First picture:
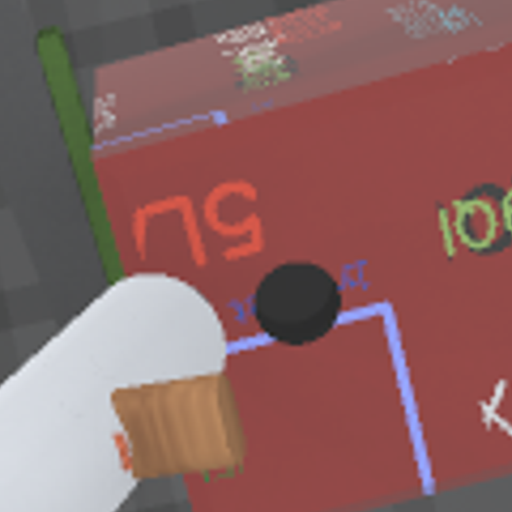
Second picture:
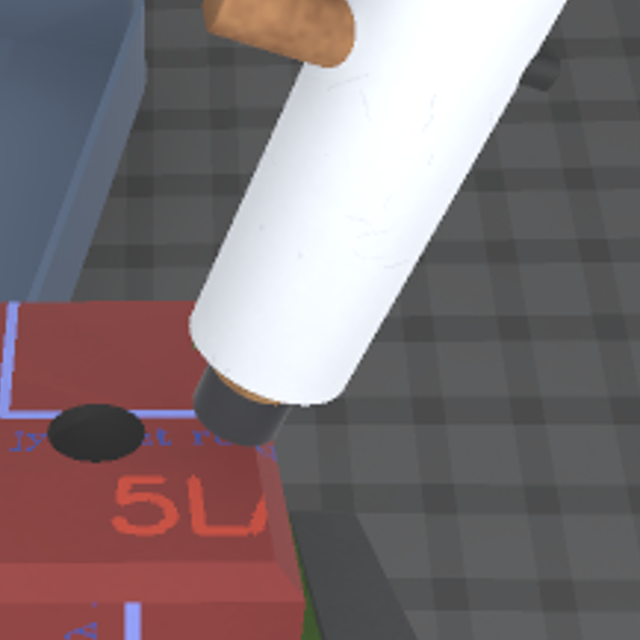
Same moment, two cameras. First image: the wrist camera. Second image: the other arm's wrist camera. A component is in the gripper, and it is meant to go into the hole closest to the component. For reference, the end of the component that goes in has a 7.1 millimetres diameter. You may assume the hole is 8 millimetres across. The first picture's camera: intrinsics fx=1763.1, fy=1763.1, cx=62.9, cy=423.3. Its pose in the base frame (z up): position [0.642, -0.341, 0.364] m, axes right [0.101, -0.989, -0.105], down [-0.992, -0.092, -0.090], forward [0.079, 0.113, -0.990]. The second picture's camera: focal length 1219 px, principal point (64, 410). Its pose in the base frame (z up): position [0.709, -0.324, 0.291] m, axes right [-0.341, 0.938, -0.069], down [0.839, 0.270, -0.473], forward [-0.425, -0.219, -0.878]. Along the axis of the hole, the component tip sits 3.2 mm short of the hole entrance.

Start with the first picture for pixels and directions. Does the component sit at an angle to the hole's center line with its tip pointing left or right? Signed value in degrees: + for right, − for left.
18
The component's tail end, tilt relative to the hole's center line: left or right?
left
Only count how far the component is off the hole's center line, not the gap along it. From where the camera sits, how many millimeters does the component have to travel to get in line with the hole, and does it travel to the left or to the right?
11 mm, to the right
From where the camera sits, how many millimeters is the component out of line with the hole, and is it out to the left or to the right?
11 mm, to the left
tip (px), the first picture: (178, 319)
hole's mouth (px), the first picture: (297, 303)
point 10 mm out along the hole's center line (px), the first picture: (308, 336)
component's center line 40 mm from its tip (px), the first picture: (16, 491)
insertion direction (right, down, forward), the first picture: [0.02, -0.35, 0.94]
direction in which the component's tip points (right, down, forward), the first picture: [0.34, -0.35, 0.87]
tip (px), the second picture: (233, 416)
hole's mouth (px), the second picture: (96, 432)
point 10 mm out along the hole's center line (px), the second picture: (95, 327)
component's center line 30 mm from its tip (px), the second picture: (412, 64)
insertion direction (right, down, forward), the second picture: [0.02, 0.81, 0.58]
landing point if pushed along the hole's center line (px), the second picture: (231, 449)
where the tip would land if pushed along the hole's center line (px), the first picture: (177, 309)
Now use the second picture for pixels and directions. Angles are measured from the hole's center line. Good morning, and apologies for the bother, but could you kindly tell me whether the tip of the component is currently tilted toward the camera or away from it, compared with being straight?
Away
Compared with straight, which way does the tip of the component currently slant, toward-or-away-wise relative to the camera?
Away from the camera
